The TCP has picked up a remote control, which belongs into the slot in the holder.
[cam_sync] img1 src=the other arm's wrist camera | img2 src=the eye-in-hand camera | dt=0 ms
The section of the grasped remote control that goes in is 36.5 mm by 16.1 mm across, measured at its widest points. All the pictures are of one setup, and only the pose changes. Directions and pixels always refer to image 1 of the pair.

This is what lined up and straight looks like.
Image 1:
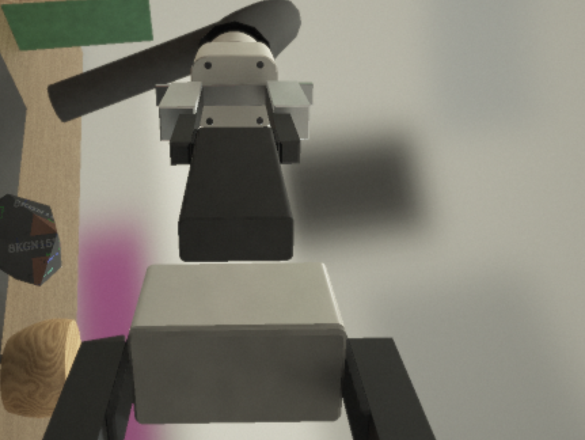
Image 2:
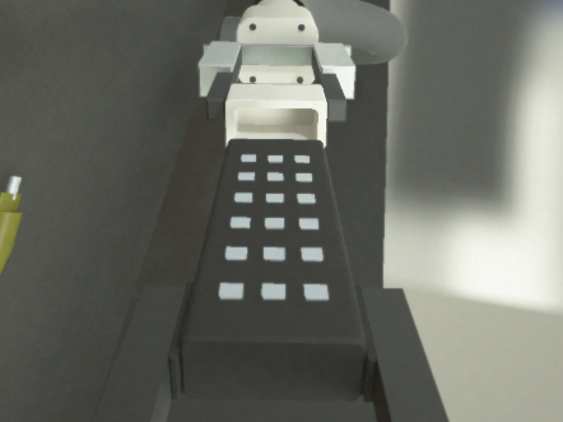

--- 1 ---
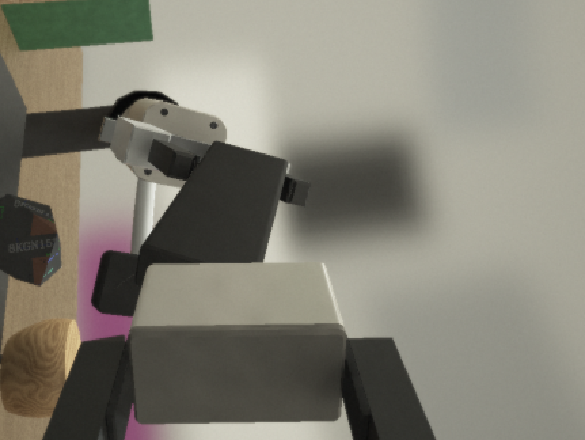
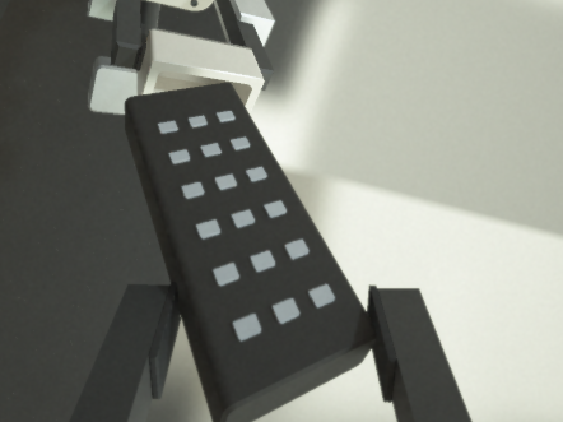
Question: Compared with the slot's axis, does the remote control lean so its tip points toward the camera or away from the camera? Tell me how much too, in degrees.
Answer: away, 1 degree
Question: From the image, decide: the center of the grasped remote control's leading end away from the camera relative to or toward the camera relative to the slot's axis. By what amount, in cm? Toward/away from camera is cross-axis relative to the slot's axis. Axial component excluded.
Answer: away, 0.80 cm
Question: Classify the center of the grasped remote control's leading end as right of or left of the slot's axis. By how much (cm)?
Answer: left, 1.21 cm
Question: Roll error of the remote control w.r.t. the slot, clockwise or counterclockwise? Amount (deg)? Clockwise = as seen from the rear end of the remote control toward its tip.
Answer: counterclockwise, 12 degrees
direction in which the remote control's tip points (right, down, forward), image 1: [-0.20, 0.30, -0.93]

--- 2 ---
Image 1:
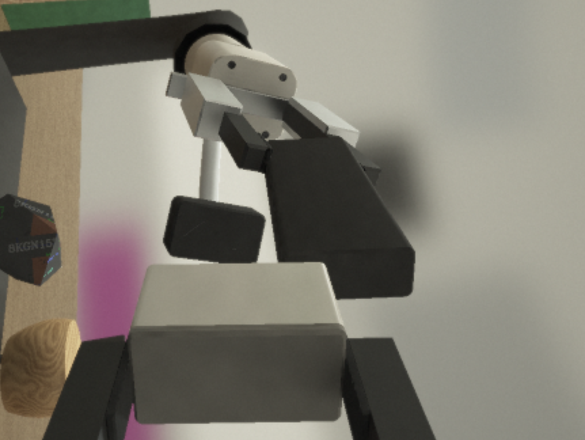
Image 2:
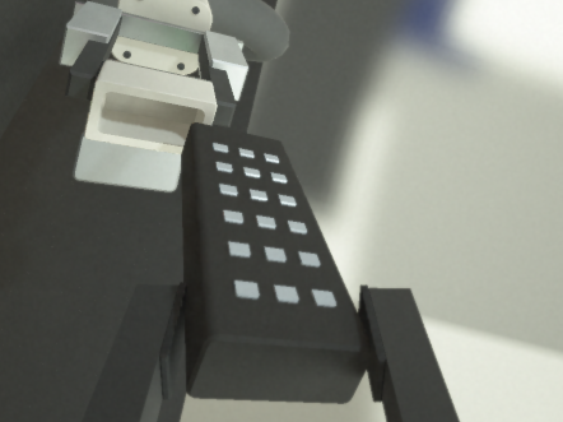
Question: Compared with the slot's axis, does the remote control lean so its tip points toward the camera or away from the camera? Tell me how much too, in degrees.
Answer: 0 degrees
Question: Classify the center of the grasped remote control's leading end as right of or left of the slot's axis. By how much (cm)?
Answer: right, 3.05 cm
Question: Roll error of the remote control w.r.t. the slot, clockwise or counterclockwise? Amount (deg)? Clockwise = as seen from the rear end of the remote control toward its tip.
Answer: clockwise, 2 degrees
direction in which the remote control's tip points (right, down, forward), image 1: [0.01, 0.29, -0.96]

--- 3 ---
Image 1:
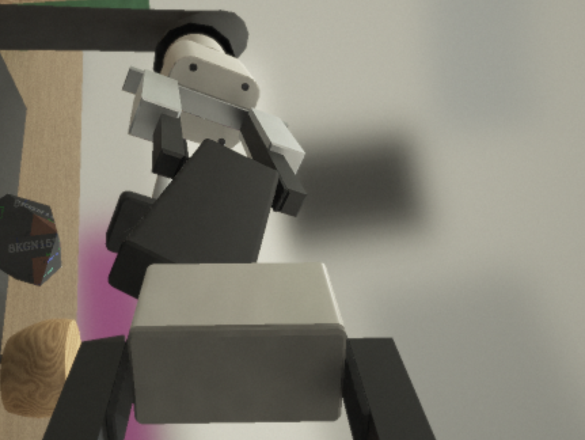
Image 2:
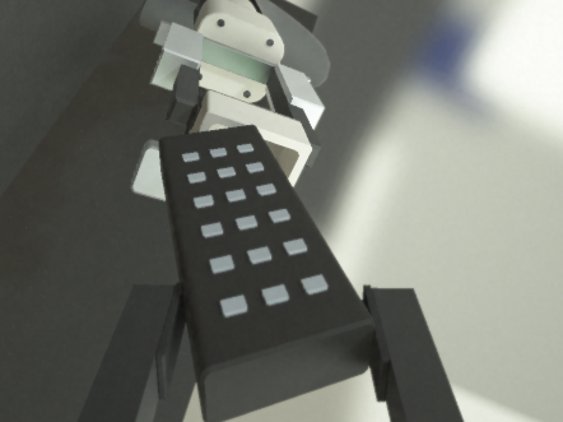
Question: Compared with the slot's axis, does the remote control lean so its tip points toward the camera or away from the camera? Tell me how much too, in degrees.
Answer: toward, 1 degree
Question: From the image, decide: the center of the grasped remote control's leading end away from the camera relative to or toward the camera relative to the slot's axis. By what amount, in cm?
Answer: away, 0.15 cm
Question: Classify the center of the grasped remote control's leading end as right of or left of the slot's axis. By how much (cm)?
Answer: left, 1.64 cm
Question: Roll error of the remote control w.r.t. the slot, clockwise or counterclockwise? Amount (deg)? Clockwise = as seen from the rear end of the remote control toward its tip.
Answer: counterclockwise, 24 degrees
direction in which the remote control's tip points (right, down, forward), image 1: [-0.18, 0.26, -0.95]

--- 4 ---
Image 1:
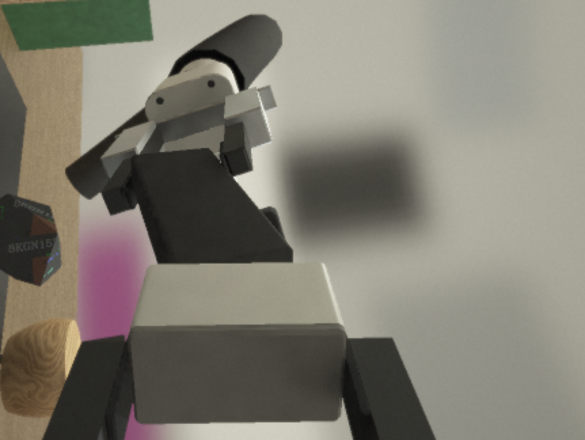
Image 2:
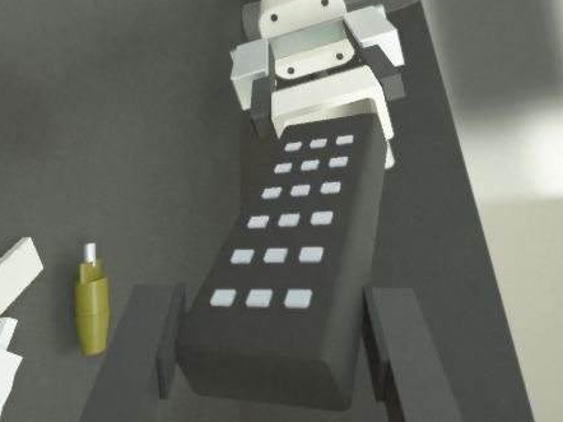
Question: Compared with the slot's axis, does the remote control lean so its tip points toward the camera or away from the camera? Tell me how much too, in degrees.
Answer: 0 degrees
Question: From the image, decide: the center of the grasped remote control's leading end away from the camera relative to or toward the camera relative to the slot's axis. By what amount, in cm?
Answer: away, 0.36 cm
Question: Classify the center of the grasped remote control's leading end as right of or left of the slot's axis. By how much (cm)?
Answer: left, 0.02 cm
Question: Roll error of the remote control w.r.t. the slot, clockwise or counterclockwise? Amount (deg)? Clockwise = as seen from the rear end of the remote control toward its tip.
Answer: counterclockwise, 2 degrees
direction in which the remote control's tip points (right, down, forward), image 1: [0.33, 0.27, -0.91]
